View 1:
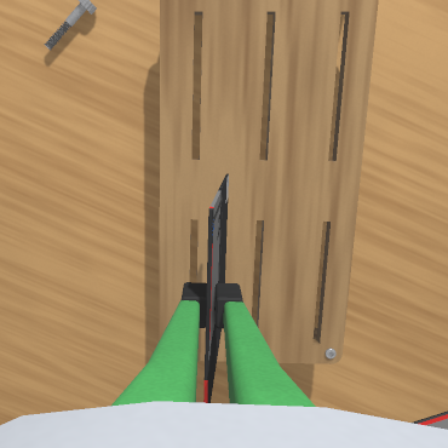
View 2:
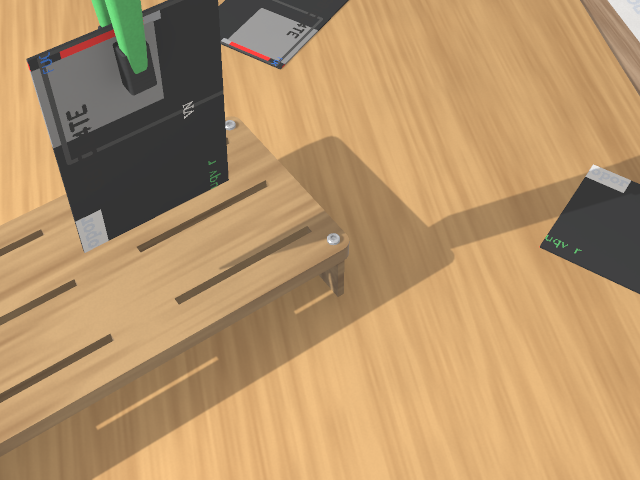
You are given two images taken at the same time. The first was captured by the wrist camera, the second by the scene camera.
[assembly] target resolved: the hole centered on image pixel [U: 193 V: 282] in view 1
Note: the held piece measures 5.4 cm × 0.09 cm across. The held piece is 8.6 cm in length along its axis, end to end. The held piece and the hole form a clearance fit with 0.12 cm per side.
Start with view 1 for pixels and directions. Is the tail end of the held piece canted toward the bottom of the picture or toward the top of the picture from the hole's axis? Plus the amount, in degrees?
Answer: 0 degrees

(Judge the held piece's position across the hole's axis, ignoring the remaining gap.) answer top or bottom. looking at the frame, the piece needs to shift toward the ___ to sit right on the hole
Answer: bottom

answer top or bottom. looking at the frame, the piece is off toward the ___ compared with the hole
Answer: top

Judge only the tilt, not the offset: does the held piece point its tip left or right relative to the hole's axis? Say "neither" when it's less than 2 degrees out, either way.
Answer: right

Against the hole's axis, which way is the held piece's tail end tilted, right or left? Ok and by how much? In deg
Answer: left, 6 degrees

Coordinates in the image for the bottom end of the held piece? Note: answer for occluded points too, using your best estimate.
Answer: (225, 246)

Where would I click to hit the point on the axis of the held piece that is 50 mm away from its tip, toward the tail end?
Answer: (217, 283)

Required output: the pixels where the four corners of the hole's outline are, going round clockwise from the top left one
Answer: (190, 219), (198, 219), (195, 341), (188, 341)

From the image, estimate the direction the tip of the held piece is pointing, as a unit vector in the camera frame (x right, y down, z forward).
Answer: [0.14, -0.29, 0.95]

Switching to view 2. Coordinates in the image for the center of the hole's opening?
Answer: (245, 264)

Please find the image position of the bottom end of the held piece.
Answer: (158, 215)

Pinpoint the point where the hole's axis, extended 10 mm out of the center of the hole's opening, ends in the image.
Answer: (242, 246)

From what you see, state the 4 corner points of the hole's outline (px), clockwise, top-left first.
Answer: (174, 298), (307, 225), (312, 231), (178, 304)

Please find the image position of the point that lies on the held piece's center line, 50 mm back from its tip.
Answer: (141, 113)

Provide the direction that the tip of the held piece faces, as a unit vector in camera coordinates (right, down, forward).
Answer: [-0.04, 0.56, 0.83]

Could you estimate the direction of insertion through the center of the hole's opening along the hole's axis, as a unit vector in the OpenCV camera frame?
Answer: [0.02, 0.62, 0.78]

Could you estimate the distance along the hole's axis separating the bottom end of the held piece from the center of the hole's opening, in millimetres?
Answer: 32 mm

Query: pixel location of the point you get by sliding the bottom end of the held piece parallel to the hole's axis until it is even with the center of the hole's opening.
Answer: (172, 273)

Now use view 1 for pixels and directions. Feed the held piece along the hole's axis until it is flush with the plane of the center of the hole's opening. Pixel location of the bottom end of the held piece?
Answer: (221, 230)

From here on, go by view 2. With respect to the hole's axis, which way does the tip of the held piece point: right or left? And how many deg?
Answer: left, 2 degrees

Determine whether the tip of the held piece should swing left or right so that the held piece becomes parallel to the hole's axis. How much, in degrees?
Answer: right, 2 degrees
